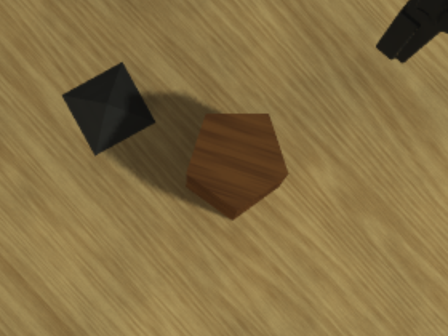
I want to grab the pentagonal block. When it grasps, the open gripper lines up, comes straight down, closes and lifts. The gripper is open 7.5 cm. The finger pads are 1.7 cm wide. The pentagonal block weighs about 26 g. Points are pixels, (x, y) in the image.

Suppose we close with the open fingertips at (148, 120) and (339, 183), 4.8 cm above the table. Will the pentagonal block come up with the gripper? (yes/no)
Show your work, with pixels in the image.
Way in: clear.
Between the pads: nothing. They close 0.4 cm short of it.
Answer: no
